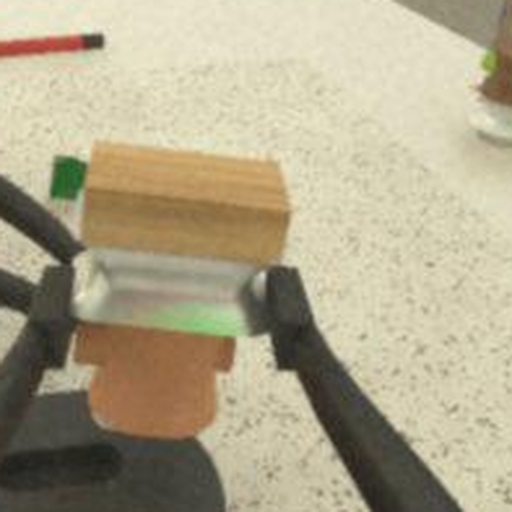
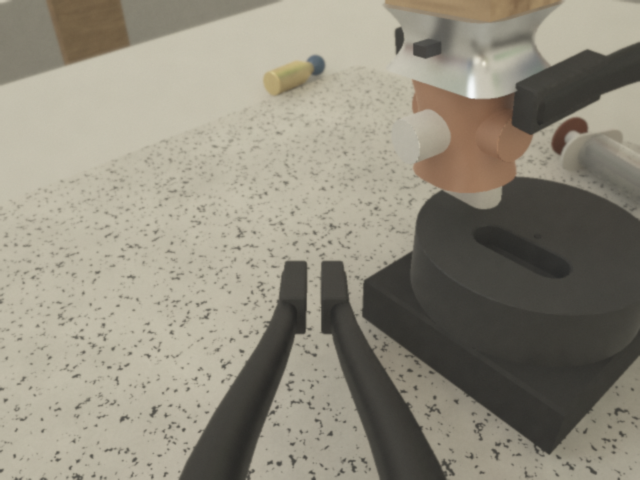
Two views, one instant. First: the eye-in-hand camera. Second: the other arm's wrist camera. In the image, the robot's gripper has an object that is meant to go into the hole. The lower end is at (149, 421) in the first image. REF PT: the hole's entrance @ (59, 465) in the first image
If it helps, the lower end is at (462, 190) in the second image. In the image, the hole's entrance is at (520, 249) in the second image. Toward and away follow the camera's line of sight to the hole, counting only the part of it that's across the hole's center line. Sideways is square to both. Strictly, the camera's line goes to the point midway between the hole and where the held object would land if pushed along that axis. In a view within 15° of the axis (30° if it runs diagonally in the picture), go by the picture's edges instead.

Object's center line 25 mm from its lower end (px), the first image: (164, 329)
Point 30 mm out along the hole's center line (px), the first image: (53, 365)
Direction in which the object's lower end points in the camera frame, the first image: [-0.13, 0.86, 0.49]
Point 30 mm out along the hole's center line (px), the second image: (545, 149)
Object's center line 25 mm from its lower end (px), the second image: (464, 105)
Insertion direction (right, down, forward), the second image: [0.02, 0.80, 0.60]
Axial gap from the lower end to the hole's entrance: 10.1 mm
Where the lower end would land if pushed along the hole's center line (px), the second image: (458, 220)
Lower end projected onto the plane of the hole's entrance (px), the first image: (148, 452)
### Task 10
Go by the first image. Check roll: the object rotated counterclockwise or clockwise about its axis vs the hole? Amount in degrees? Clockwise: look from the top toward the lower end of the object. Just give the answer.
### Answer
11° clockwise
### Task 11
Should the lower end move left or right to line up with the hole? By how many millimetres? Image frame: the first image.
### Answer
20.0 mm left
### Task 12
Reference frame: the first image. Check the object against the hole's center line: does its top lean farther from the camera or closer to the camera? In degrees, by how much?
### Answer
4° farther
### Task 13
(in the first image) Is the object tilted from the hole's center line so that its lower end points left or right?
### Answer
Left
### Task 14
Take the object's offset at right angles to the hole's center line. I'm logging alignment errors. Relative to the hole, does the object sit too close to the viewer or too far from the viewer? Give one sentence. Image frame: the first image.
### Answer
It sits too far from the viewer.
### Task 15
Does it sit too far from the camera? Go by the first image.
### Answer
Yes.
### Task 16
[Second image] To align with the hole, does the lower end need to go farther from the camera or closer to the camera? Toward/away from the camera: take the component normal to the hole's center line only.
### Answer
Closer
